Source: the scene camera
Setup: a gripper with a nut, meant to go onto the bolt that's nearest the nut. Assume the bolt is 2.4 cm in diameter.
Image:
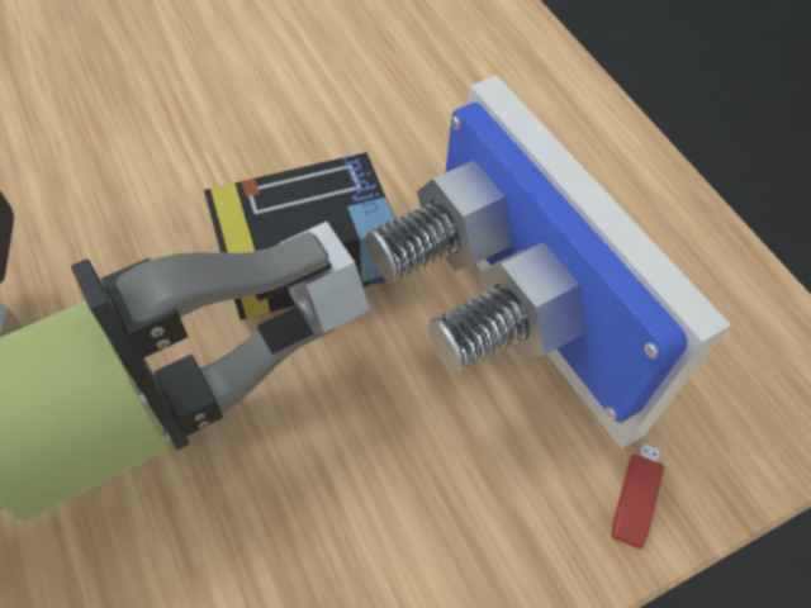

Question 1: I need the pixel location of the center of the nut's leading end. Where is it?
(343, 269)
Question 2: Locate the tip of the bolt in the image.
(379, 257)
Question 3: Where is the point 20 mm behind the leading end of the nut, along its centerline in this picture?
(299, 290)
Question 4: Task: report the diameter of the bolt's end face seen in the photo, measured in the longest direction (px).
53 px
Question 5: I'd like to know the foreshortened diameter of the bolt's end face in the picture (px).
15 px
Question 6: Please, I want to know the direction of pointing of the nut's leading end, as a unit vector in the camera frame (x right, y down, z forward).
[0.86, -0.43, 0.28]
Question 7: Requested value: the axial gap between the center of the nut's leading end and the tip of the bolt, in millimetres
15.2 mm
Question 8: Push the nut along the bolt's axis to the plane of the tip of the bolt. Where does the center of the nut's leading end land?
(376, 254)
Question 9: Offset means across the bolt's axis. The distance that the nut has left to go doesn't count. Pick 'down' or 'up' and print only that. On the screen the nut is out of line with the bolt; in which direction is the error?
up
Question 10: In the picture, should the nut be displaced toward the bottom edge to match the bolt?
Yes
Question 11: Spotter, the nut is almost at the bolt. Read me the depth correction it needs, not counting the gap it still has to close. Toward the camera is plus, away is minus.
+2.7 mm
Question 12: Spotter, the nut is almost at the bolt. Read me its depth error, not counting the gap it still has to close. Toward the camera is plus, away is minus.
-2.7 mm
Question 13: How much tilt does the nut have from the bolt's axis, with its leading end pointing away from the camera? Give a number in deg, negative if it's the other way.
-1
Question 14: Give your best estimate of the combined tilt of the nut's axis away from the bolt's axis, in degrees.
1°
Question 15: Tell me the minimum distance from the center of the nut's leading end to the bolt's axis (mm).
3.3 mm
